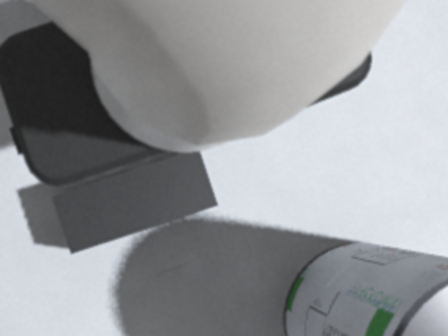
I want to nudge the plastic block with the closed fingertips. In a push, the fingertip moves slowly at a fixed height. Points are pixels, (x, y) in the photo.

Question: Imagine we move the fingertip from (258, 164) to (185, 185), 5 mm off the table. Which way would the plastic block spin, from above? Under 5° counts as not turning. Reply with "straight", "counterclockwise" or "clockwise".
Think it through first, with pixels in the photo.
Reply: In the photo, it goes mostly left.
The center of mass is at (133, 200).
The push's line passes through the center of mass.
Pushing left, through the center of mass, slides it with almost no turn.
Answer: straight
